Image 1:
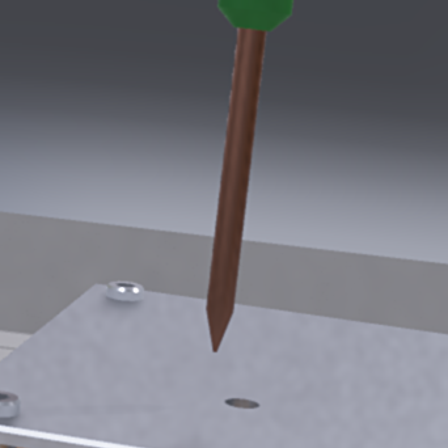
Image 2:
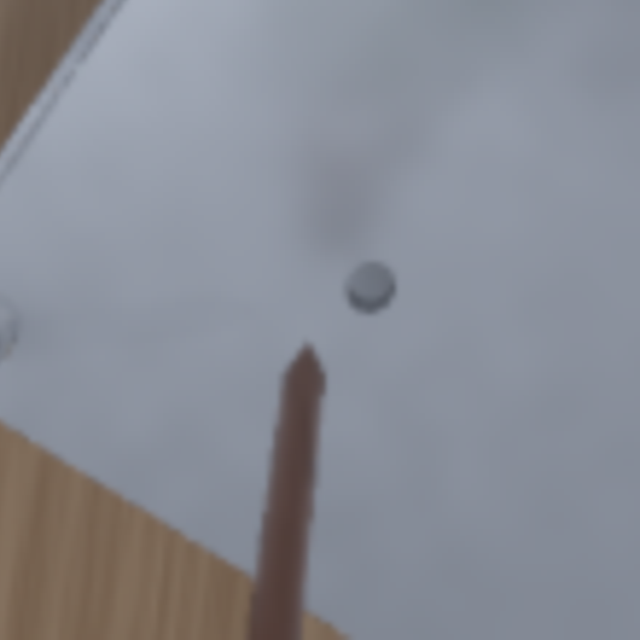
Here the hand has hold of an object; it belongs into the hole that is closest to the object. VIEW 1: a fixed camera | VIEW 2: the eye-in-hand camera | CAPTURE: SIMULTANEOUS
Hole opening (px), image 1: (242, 403)
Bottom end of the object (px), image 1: (214, 352)
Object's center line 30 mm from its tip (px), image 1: (247, 74)
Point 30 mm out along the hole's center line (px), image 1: (272, 132)
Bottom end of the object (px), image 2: (307, 344)
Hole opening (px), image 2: (370, 287)
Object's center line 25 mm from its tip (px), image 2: (279, 589)
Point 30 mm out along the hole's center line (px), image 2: (331, 606)
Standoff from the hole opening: 5.9 mm
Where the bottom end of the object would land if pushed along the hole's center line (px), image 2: (316, 294)
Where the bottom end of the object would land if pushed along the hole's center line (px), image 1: (209, 404)

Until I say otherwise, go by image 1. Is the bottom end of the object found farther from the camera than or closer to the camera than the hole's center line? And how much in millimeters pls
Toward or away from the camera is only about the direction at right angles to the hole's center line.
Closer, 2.0 mm

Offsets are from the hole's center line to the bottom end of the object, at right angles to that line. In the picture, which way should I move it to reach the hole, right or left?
right

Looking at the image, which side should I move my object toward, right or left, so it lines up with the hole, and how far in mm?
Right, 3.6 mm

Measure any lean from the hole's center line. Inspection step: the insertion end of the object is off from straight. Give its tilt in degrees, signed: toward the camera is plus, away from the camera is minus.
5.4°
